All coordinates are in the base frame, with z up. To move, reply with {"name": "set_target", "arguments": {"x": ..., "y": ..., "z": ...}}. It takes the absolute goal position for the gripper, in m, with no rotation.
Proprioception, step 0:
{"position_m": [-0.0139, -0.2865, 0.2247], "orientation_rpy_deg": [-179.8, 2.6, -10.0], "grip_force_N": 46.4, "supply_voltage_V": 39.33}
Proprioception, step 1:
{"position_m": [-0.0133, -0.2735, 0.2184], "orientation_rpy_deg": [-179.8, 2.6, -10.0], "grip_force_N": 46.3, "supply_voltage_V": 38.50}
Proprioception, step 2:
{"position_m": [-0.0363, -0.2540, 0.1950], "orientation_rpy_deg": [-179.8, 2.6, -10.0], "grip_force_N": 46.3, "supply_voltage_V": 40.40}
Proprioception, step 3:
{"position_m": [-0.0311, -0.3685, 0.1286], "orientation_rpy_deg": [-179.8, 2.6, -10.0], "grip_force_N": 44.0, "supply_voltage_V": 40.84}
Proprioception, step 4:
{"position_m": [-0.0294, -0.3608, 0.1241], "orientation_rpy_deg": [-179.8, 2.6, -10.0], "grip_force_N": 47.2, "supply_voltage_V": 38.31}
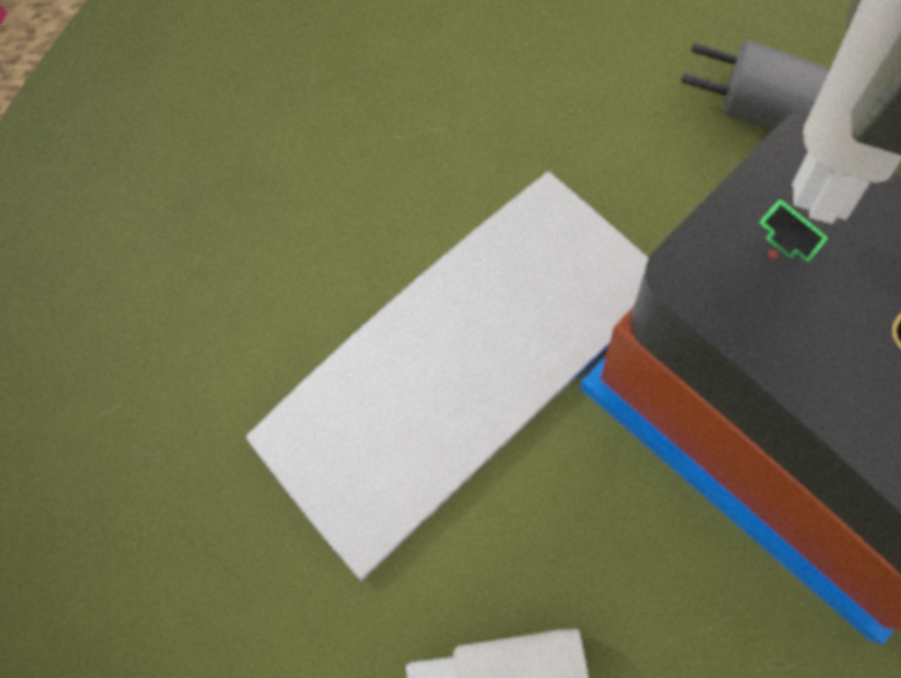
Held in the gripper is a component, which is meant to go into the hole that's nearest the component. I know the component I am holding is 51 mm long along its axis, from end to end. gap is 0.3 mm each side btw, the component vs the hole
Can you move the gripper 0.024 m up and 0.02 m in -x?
{"name": "set_target", "arguments": {"x": -0.0494, "y": -0.3608, "z": 0.1481}}

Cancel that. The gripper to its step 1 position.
{"name": "set_target", "arguments": {"x": -0.0133, "y": -0.2735, "z": 0.2184}}

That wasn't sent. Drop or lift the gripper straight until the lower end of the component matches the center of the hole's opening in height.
{"name": "set_target", "arguments": {"x": -0.0294, "y": -0.3608, "z": 0.1142}}

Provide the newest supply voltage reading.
38.31 V
